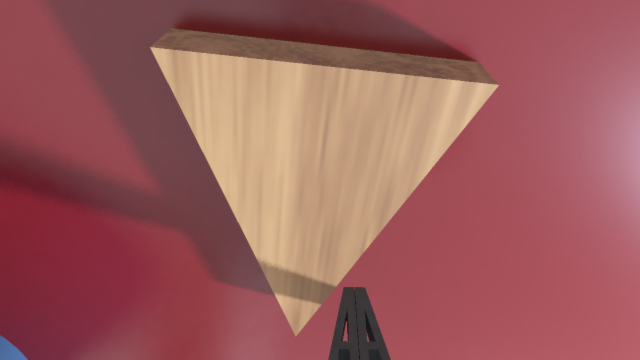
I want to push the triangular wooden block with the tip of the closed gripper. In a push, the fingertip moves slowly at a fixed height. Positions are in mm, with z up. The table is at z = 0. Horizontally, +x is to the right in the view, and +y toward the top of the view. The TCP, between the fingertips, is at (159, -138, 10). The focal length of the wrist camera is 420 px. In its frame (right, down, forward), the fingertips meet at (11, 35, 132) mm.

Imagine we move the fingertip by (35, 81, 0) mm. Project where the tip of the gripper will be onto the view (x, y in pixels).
(544, 29)

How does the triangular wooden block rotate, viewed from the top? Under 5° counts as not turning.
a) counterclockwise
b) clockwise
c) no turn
c
